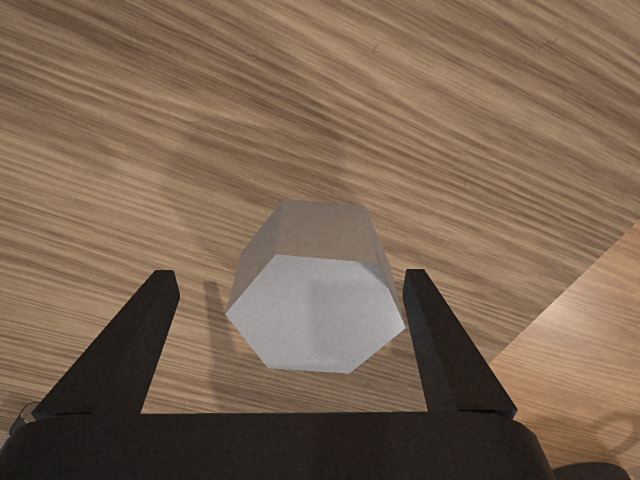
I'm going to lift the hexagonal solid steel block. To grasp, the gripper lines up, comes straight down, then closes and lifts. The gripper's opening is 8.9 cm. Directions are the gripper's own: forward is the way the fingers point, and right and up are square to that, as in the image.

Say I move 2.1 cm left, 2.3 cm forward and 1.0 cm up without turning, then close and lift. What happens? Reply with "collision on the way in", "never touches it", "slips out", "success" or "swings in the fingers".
collision on the way in

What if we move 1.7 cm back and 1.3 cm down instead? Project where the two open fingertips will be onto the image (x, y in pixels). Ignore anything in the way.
[170, 338] and [408, 337]

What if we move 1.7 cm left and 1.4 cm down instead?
[142, 309] and [358, 308]
